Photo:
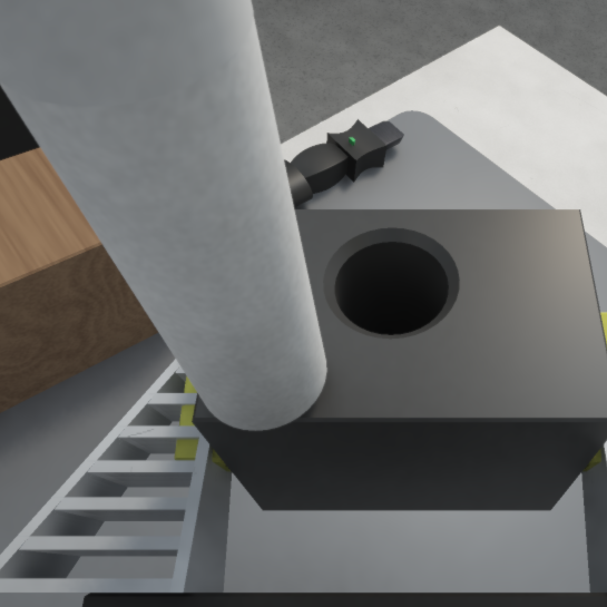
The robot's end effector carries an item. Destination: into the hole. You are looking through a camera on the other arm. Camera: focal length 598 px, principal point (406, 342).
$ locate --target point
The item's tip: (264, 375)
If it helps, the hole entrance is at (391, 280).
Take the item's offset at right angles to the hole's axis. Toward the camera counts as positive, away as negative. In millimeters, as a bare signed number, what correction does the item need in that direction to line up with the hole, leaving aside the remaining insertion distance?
-12

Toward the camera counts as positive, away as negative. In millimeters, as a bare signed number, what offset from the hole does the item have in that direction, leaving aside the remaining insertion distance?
12

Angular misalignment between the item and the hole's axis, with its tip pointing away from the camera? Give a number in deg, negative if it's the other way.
-1

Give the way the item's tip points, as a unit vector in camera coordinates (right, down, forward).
[-0.01, 0.52, 0.85]

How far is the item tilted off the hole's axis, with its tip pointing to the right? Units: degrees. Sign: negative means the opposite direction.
-1

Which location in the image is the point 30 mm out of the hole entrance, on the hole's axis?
(385, 108)

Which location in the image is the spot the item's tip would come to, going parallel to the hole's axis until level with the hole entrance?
(266, 380)

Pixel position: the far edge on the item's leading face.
(258, 329)
